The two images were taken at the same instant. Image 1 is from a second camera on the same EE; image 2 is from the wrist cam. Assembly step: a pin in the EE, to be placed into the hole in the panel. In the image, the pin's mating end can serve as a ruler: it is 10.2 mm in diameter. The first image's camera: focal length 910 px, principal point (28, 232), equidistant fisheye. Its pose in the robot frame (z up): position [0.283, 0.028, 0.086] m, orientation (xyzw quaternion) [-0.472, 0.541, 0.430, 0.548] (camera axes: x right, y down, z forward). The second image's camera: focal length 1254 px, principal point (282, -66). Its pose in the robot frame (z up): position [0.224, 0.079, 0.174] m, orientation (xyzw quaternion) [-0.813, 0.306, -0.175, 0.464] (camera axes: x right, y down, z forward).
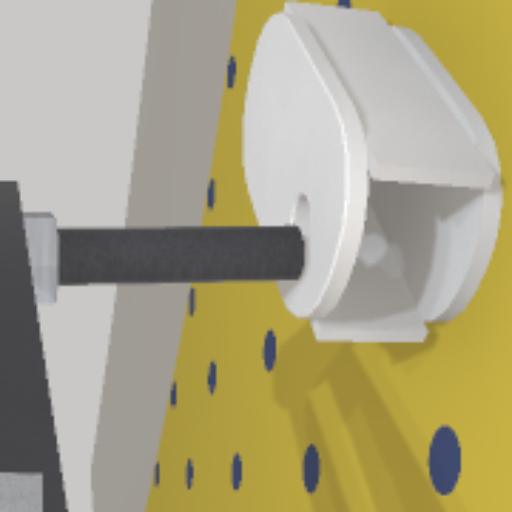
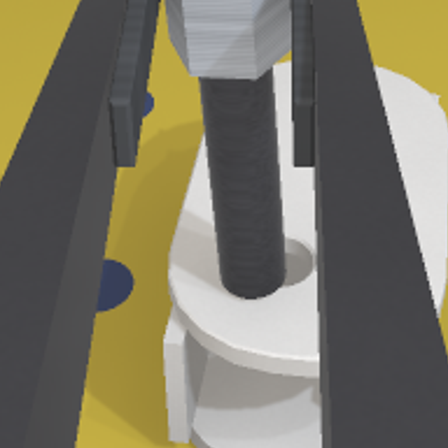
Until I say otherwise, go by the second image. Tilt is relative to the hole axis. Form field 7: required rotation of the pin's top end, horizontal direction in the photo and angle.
Right, 3°

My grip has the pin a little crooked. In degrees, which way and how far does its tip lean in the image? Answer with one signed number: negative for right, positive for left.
-3°

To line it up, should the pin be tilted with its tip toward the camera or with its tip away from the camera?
Tilt it 3° with its tip toward the camera.

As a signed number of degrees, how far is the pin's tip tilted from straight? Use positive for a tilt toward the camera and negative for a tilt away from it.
-3°

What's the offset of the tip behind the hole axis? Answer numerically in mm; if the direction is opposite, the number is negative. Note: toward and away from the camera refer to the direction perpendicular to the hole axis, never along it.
-3.9
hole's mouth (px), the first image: (300, 224)
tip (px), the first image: (295, 252)
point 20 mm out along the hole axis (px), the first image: (196, 218)
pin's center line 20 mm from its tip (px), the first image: (191, 254)
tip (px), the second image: (253, 272)
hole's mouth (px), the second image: (278, 259)
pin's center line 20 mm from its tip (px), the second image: (244, 178)
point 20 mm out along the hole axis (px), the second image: (278, 161)
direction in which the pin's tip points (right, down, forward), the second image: [0.05, 0.83, 0.55]
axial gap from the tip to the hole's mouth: 1.1 mm
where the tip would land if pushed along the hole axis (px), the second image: (253, 278)
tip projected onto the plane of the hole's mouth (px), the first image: (301, 253)

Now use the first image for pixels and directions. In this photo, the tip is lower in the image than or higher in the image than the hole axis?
lower
